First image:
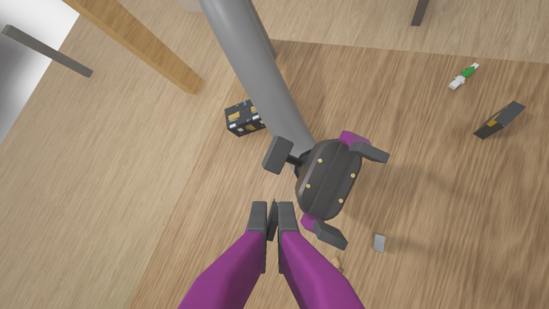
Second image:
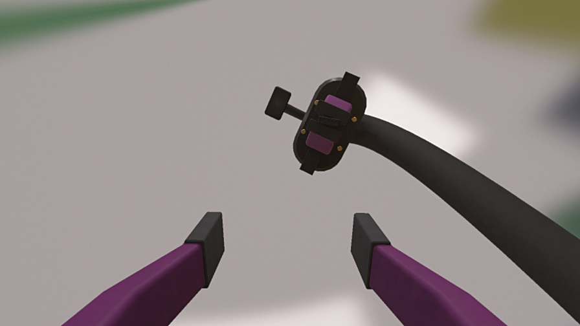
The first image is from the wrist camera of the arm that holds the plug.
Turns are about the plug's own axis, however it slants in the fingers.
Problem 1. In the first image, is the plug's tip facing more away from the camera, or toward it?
Away
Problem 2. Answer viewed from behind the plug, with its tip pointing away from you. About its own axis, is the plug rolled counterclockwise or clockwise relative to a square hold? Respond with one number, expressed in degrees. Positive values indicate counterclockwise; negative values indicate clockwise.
-14
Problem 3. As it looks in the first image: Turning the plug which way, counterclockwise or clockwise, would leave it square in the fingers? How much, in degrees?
Counterclockwise, 14°
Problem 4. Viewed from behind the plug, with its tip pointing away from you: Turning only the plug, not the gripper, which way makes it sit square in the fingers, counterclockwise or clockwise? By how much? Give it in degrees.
Counterclockwise, 14°
